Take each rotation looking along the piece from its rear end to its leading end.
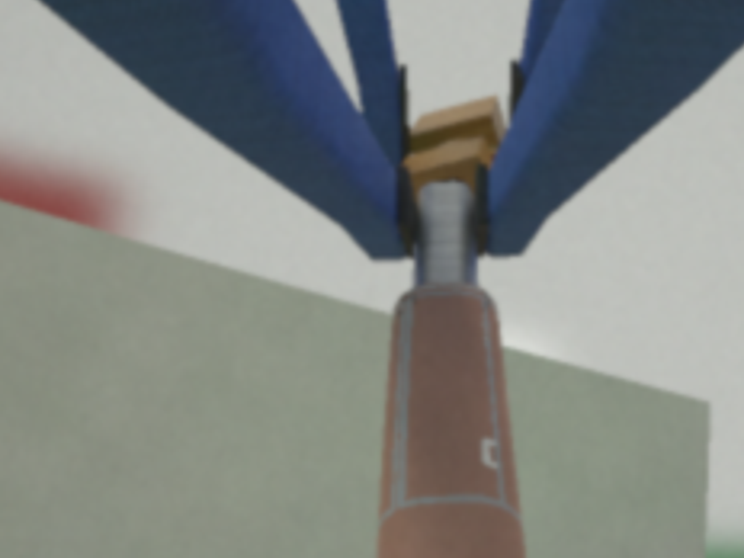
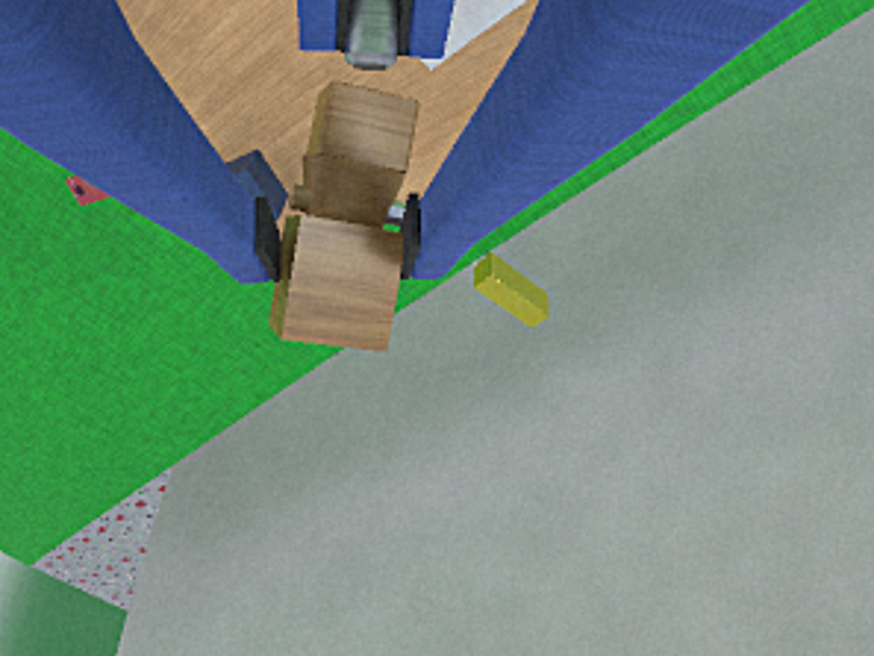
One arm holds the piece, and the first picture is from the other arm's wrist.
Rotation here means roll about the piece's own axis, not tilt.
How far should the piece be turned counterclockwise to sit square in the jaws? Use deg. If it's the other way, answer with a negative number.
14
